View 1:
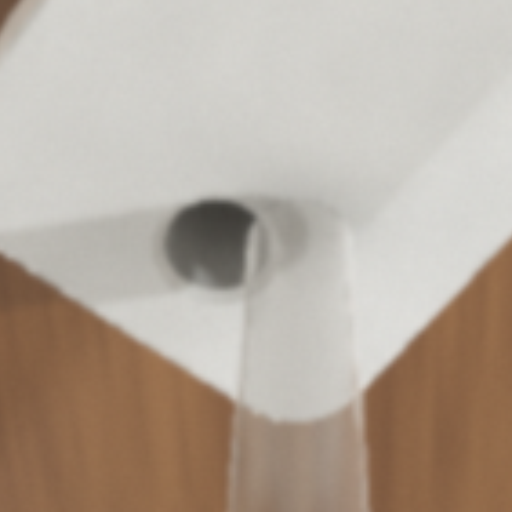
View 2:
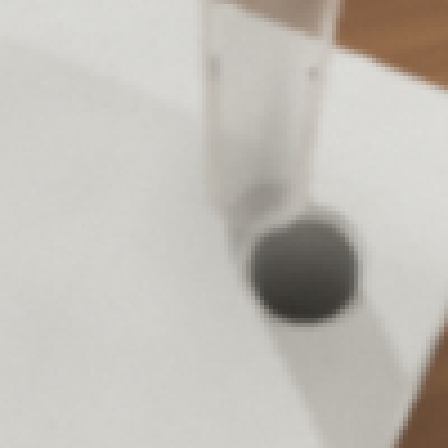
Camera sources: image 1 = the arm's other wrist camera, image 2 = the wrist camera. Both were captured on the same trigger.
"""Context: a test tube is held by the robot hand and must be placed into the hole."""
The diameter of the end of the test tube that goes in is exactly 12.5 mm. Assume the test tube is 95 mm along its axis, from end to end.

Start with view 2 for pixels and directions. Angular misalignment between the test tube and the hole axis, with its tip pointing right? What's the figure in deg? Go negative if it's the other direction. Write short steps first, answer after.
Tip at (257, 184)
30 mm back along its center line: (262, 89)
If it were straight, that would be at (263, 88)
The difference has a component of 0.2 px left
At about 9.98 px/mm, that's 0.2 / 9.98 = 0.0 mm
Its tail end leans asin(0.0 / 30) = 0° that way
Answer: 0

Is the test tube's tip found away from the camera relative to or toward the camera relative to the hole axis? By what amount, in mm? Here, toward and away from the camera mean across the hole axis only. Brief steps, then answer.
View 2: tip at (257, 184), hole at (305, 267)
View 1: tip at (300, 240), hole at (216, 251)
Let g be the gap along the axis, d the offset away from view 2's camera, and s the offset to the right in view 2
s ≈ -6.8 mm
In view 2 it looks 8.6 mm out along the axis: 0.28 g + 0.96 d + 0.06 s = 8.6
In view 1 it looks -2.4 mm out along the axis: 0.52 g + 0.2 d + 0.83 s = -2.4
Solving: g = 3.0 mm, d = 8.5 mm
Answer: 8.5 mm away

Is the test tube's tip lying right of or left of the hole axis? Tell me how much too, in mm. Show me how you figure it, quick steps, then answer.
Tip at (257, 184), hole at (305, 267)
Gap along the axis ≈ 2.9 mm
Pushed straight in, it lands at (256, 192)
Its miss has a component of 57.0 px left
Scale that way ≈ 8.43 px/mm
Offset = 57.0 / 8.43 = 6.8 mm
Answer: 6.8 mm left
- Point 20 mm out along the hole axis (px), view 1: (205, 343)
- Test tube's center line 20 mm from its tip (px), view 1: (299, 334)
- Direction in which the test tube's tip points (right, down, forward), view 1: [-0.01, -0.38, 0.92]
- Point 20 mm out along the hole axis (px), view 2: (314, 215)
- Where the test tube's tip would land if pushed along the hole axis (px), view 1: (300, 229)
